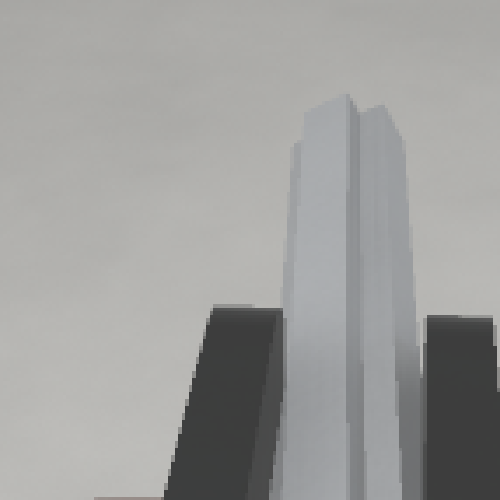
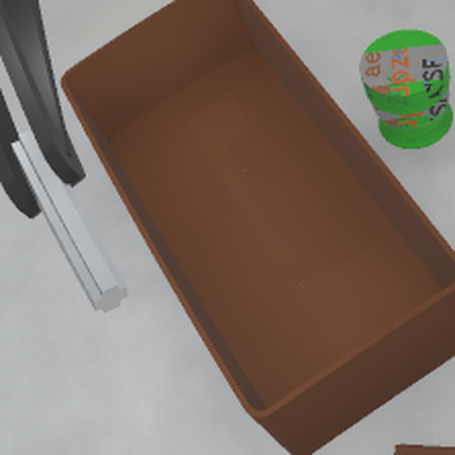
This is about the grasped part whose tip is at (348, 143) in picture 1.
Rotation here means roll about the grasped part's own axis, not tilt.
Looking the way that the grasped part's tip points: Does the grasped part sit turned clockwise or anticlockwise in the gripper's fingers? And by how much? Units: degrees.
Anticlockwise, 27.9°
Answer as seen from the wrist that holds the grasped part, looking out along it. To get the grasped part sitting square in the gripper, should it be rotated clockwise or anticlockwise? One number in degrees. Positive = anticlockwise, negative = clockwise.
-27.9
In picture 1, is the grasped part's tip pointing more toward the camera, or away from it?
Away
